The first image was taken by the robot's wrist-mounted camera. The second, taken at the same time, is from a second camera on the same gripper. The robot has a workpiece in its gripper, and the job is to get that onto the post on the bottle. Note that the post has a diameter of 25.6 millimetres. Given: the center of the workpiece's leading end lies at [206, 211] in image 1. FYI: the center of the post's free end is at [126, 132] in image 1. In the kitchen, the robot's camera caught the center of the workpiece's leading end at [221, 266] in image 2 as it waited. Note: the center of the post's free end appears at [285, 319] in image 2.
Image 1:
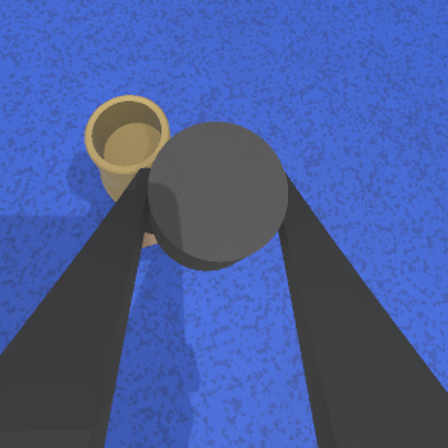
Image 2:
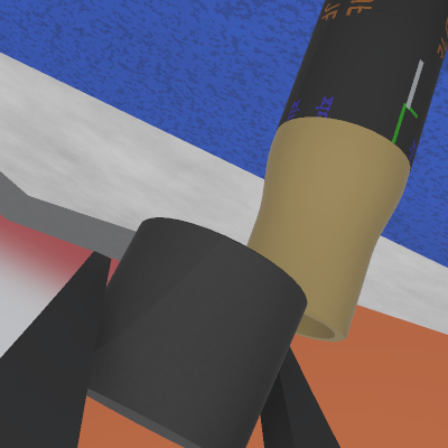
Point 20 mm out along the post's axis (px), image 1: [114, 104]
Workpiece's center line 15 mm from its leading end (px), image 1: [212, 200]
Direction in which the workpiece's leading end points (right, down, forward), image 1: [-0.10, 0.40, 0.91]
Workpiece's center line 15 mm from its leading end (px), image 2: [182, 346]
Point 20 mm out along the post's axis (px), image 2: [254, 412]
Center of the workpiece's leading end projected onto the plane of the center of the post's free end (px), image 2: [225, 257]
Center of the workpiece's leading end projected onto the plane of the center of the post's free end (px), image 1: [206, 212]
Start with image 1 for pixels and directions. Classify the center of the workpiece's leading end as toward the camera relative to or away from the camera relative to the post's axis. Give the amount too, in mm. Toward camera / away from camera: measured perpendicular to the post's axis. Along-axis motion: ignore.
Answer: 30 mm toward
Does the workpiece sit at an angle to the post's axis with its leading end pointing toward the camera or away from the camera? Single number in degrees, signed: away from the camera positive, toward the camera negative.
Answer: +3
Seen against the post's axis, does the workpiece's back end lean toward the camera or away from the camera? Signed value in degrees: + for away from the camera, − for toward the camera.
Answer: -3
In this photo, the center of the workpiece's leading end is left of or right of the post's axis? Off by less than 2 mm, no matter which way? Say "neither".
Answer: Right
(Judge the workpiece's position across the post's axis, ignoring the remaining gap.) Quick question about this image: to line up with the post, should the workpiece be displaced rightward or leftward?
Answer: It should be displaced leftward.
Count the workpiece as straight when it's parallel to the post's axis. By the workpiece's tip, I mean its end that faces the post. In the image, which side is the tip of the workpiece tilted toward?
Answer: Left
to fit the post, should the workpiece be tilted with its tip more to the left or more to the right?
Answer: right
